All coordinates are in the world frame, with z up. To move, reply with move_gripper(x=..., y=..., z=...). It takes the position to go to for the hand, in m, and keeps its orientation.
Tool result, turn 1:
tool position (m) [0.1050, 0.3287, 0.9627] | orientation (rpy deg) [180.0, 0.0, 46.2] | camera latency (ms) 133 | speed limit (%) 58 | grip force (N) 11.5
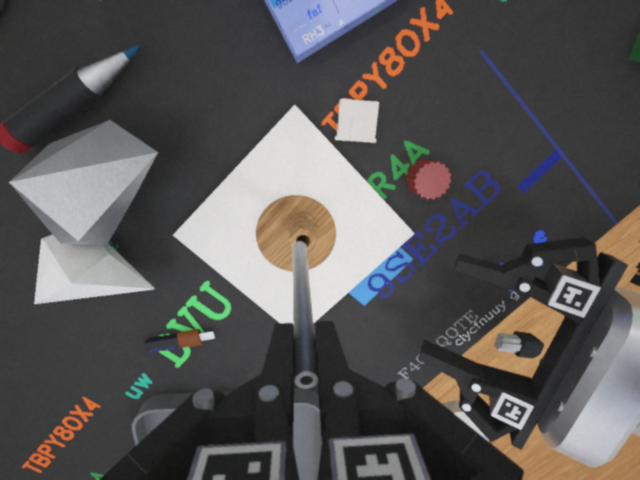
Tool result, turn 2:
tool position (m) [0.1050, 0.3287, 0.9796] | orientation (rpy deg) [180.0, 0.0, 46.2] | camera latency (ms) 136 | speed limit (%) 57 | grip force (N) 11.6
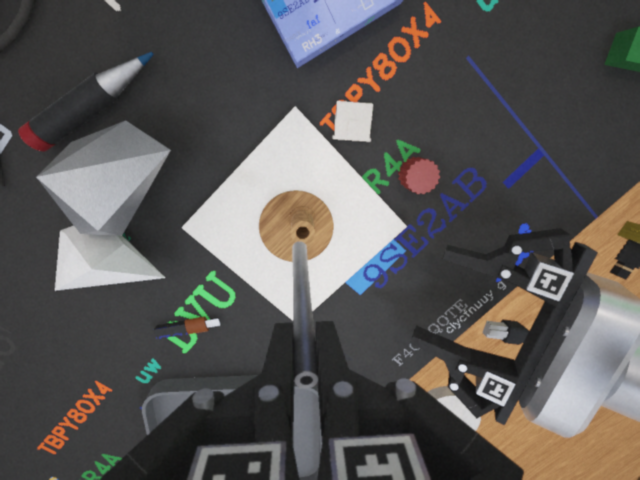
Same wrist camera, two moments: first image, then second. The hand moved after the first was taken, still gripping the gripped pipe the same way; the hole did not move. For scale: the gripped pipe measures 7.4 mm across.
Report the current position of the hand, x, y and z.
[0.1050, 0.3287, 0.9796]

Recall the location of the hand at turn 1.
[0.1050, 0.3287, 0.9627]
